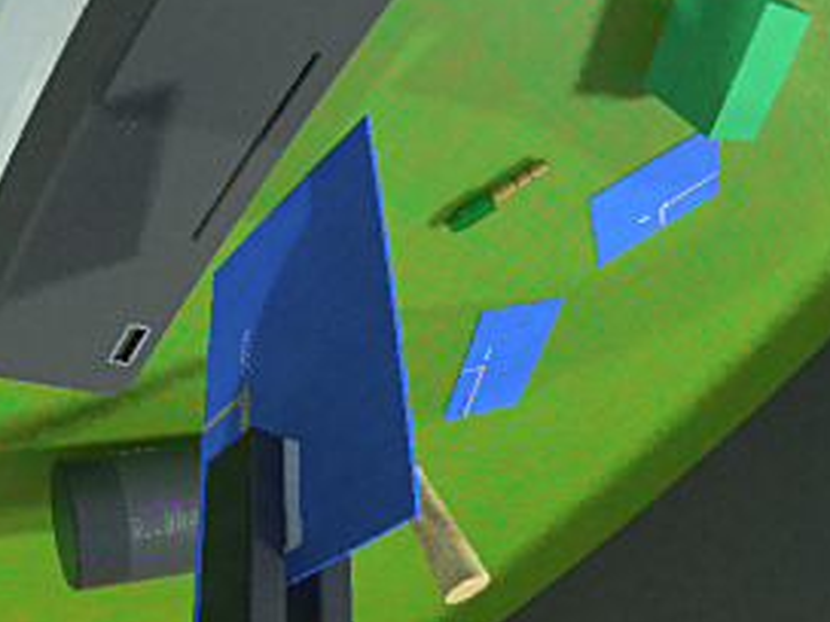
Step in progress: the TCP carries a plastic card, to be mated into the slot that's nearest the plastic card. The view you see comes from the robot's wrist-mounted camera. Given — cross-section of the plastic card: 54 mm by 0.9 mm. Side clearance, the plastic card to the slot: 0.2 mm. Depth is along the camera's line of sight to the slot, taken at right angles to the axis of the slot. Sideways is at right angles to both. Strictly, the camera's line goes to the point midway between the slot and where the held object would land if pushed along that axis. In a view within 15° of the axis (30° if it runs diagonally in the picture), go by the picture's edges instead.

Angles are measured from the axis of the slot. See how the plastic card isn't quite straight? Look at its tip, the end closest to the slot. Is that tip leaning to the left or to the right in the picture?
Right
